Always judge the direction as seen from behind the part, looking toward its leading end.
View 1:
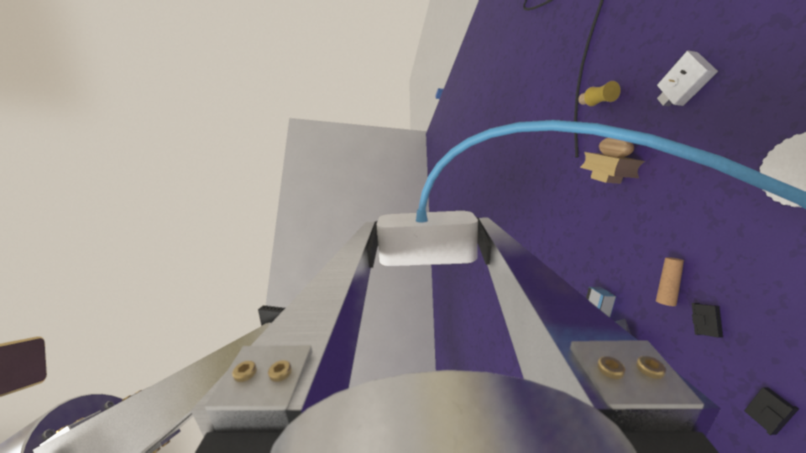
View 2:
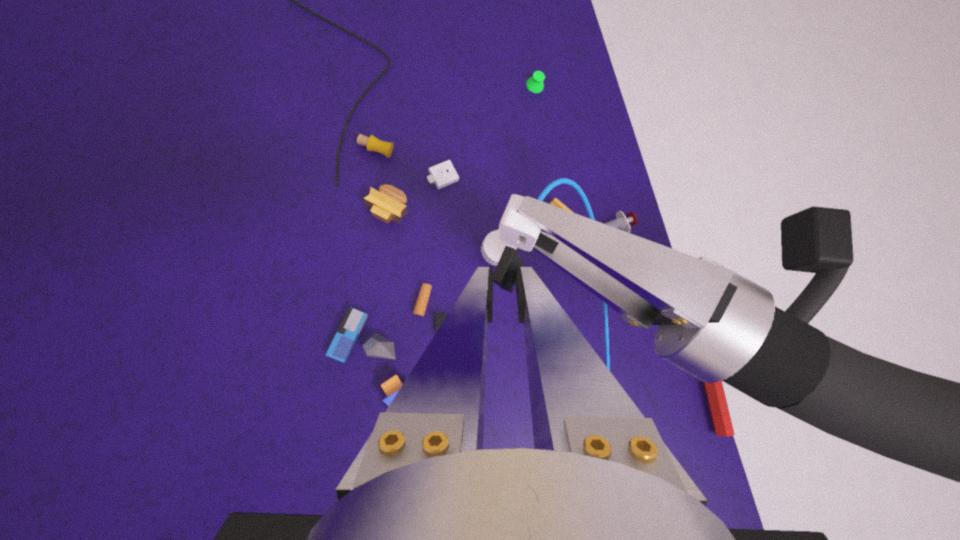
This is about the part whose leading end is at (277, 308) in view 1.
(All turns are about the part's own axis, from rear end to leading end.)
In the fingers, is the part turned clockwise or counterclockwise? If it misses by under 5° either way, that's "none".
counterclockwise
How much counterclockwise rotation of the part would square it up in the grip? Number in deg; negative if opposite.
-14
